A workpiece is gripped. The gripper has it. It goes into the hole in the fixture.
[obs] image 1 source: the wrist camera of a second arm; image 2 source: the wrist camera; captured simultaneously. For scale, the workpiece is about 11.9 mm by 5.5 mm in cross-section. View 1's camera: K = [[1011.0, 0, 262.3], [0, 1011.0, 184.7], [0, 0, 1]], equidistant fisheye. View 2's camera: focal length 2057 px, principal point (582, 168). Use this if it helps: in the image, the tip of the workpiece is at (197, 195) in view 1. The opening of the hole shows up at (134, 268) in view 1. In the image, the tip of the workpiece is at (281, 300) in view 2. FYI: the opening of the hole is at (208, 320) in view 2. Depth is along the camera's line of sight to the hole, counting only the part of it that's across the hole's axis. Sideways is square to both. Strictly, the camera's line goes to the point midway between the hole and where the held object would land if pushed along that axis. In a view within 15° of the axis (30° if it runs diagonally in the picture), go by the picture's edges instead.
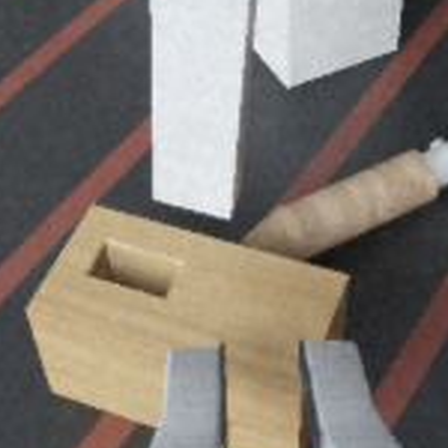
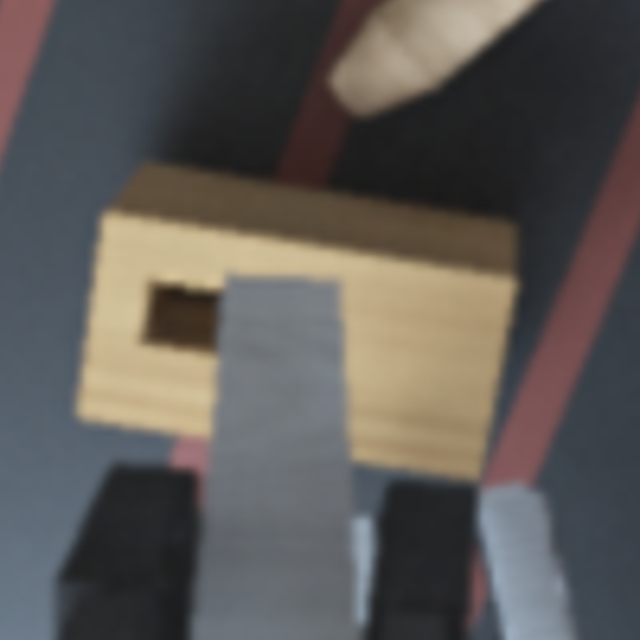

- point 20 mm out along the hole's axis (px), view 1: (121, 180)
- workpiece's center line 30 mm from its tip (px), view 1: (202, 55)
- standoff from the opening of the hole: 12.3 mm
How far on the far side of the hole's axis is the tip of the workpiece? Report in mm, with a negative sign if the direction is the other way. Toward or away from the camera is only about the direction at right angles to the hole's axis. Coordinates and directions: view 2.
-9.3
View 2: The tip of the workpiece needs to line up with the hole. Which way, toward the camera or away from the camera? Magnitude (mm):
away, 9.3 mm
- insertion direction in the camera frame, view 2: [-0.03, -0.23, 0.97]
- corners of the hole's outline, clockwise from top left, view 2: (150, 279), (275, 299), (265, 360), (142, 341)
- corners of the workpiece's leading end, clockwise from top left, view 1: (165, 171), (240, 191), (229, 219), (154, 198)
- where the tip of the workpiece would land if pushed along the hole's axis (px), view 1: (201, 247)
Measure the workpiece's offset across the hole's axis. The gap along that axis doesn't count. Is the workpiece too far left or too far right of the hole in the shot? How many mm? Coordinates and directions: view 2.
Right, 6.3 mm
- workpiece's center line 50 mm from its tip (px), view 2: (277, 540)
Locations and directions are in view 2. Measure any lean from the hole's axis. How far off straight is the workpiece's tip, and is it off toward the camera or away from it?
3°, toward the camera
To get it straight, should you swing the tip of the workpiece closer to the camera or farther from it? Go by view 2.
farther
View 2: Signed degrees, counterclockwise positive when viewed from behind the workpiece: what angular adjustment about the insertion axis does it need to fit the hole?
-5
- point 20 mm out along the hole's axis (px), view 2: (179, 381)
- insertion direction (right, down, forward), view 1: [0.01, 0.69, 0.72]
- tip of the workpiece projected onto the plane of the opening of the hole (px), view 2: (294, 266)
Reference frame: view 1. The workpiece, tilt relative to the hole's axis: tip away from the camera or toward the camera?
away
